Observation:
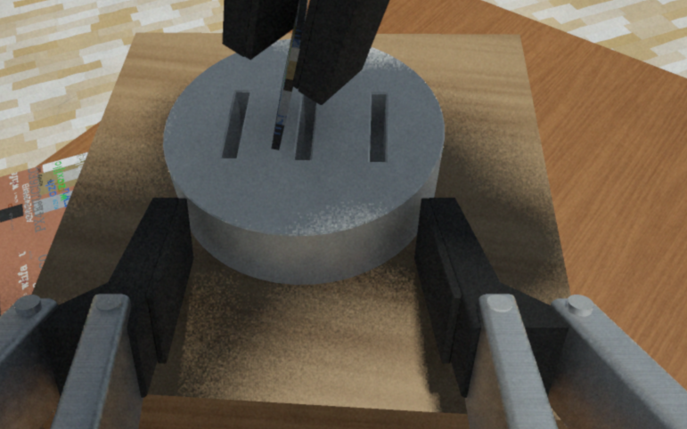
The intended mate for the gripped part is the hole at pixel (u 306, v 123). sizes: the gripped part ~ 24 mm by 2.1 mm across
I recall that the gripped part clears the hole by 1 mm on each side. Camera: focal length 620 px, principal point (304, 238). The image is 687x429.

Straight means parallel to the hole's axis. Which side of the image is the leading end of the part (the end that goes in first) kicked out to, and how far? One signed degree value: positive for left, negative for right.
14°

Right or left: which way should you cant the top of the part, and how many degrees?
Left, 14 degrees

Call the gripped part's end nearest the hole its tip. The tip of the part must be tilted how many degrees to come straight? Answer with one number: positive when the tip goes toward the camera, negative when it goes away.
+2°

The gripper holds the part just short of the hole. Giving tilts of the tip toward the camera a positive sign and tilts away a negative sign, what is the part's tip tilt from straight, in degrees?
-2°

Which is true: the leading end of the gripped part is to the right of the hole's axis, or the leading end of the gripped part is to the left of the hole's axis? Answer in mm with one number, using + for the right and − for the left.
-7

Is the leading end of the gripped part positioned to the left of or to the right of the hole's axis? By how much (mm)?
7 mm left

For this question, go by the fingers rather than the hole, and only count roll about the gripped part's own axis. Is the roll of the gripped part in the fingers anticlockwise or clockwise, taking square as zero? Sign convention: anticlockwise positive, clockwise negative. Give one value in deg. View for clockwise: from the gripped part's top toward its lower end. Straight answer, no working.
30
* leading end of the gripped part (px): (280, 118)
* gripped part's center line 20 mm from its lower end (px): (292, 57)
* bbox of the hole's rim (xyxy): [294, 91, 317, 159]
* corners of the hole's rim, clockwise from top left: (303, 91), (317, 92), (310, 159), (294, 158)
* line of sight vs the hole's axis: 47°
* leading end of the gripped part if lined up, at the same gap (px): (305, 116)
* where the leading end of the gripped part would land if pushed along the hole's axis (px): (280, 125)
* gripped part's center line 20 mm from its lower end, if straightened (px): (273, 56)
